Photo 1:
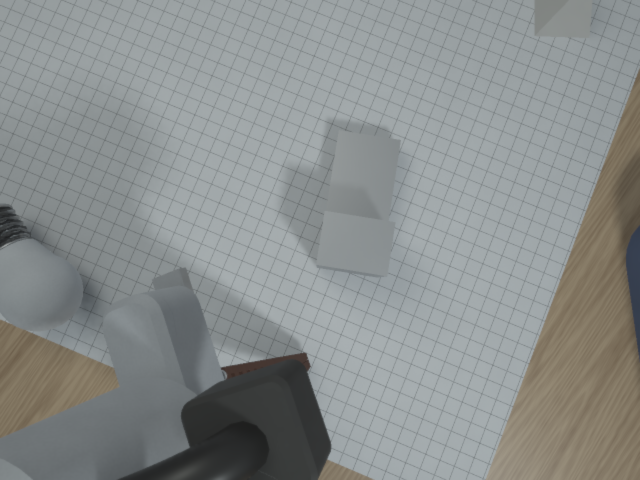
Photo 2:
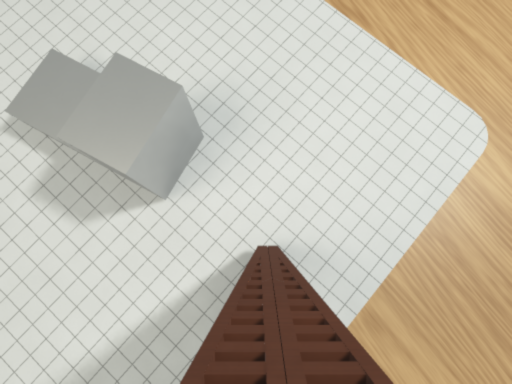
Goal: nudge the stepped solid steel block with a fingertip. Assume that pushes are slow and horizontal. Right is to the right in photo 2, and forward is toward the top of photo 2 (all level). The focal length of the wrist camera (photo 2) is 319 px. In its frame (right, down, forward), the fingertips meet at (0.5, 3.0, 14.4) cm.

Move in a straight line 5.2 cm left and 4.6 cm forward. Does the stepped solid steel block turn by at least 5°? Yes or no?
No
